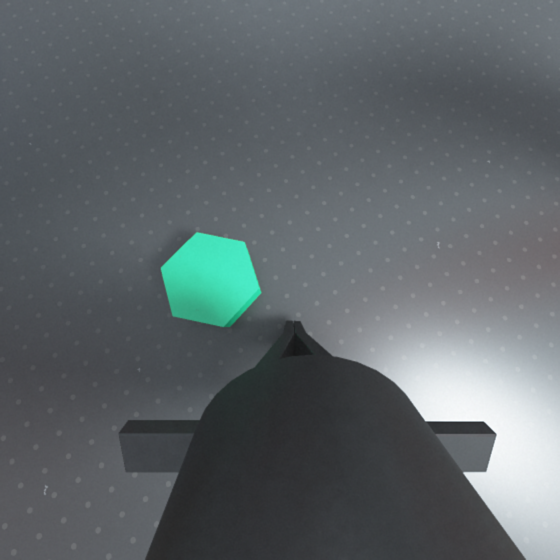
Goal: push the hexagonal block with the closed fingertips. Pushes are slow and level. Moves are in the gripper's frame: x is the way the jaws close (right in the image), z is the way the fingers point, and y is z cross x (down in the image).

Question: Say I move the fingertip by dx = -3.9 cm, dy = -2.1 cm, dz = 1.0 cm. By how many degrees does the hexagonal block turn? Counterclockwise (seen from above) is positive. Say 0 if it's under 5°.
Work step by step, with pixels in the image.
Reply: The push goes from (292, 333) to (233, 297).
In the image, it goes mostly left.
The center of mass is at (213, 281).
The push's line passes through the center of mass.
Pushing left, through the center of mass, slides it with almost no turn.
Answer: 0
